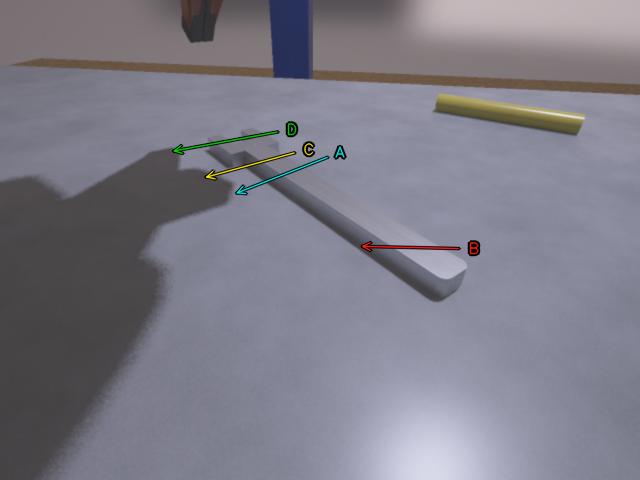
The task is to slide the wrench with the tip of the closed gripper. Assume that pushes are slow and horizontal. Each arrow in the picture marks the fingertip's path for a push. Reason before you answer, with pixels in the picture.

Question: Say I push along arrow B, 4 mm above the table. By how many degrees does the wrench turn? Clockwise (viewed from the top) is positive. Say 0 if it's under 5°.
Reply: Center of mass: [300, 182]
Path: [459, 248] to [362, 246]
Looking along the push, its line passes 64 mm left of the center of mass.
Pushing on the left turns it clockwise.
Answer: 14
